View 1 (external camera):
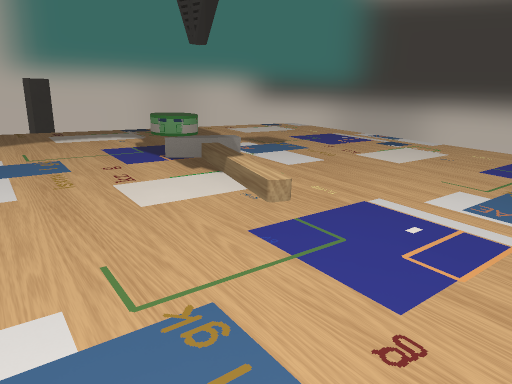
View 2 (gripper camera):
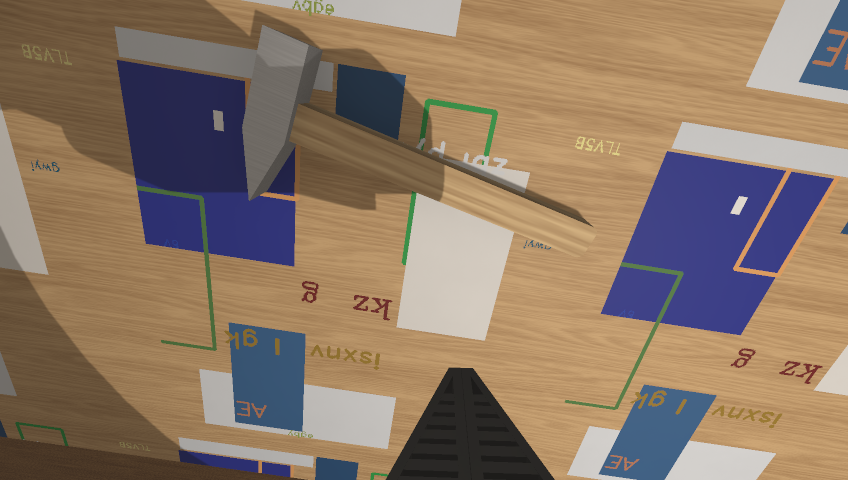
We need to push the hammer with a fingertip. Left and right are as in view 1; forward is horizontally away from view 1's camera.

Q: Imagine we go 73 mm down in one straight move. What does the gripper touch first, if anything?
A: Nothing
